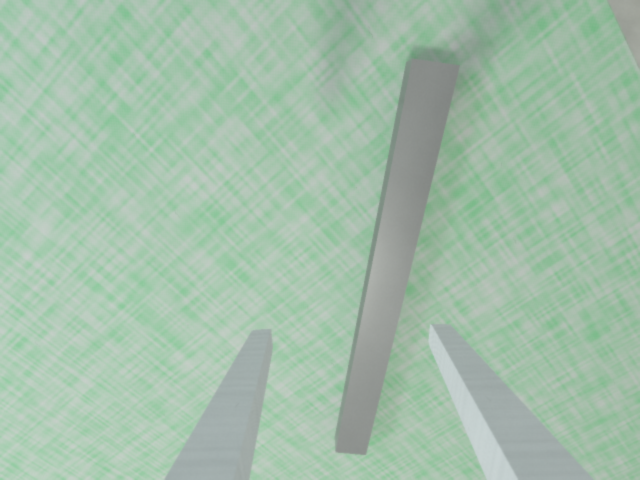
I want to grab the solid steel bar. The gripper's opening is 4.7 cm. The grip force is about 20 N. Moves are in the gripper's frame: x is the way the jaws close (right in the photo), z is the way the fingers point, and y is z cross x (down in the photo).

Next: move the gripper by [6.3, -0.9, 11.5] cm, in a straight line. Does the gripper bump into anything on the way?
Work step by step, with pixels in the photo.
Path of the gripper's tip: [350, 335] to [440, 201]
Height above the table: 12.2 cm to 0.7 cm
After 12.4 cm, a finger hits the solid steel bar at [397, 212].
Answer: Yes.
